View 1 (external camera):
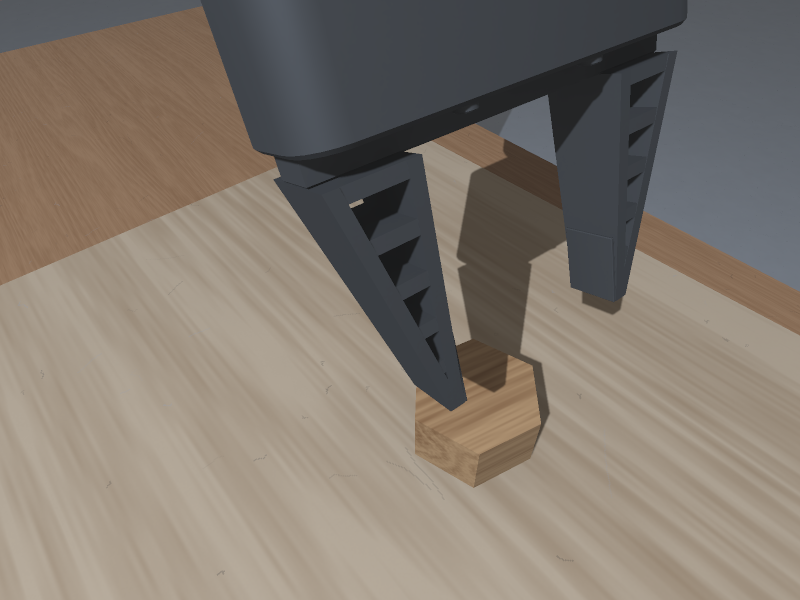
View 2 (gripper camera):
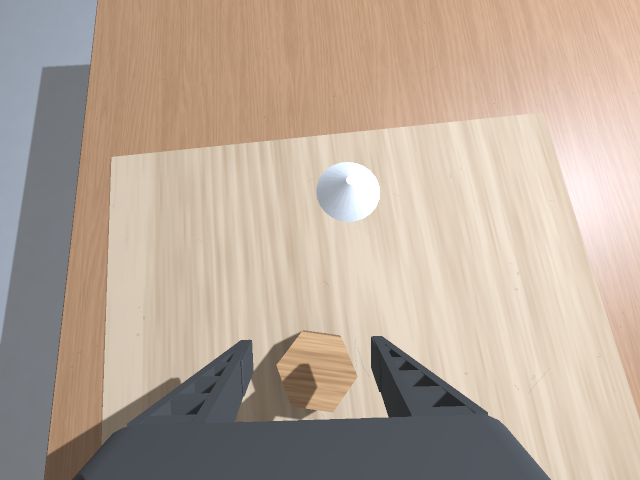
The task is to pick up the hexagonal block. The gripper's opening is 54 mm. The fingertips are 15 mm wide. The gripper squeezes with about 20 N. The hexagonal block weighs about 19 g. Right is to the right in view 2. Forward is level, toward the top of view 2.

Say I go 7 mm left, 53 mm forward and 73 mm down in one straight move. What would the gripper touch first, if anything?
The table
